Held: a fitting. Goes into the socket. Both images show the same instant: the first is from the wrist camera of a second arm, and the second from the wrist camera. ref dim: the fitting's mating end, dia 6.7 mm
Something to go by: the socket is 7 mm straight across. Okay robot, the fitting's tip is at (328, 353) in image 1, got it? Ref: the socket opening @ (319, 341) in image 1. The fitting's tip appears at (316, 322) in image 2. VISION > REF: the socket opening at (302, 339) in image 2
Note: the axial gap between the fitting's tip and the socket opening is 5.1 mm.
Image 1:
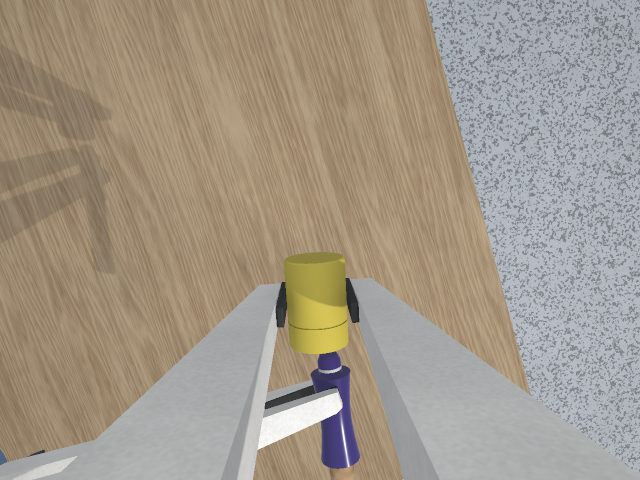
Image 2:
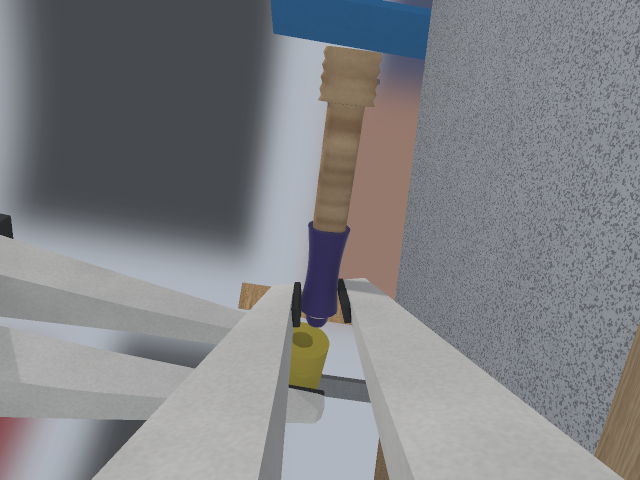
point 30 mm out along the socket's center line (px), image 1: (324, 439)
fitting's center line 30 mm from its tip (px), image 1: (340, 453)
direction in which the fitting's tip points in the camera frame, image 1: [-0.12, -0.99, -0.07]
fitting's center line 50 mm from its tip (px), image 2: (338, 158)
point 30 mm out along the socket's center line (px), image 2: (322, 253)
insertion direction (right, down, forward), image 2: [-0.20, 0.88, 0.44]
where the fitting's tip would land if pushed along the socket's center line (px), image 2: (312, 335)
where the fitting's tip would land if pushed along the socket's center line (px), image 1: (327, 337)
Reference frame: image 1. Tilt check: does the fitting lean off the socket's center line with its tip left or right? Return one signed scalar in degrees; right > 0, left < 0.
-3.6
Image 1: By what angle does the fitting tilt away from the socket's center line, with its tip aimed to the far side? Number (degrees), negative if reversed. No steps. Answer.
4.5
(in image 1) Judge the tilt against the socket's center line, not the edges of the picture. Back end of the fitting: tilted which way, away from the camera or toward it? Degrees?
Toward the camera, 4.5°
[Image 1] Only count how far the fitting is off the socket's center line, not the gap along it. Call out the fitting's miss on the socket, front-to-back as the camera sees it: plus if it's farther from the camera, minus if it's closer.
+3.1 mm
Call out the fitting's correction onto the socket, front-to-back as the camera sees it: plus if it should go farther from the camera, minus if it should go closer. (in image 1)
-3.1 mm
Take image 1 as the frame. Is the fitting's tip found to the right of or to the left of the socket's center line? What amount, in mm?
right, 2.4 mm
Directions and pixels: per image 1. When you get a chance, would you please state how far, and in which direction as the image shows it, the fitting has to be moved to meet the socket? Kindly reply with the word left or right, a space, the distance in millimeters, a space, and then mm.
left 2.4 mm
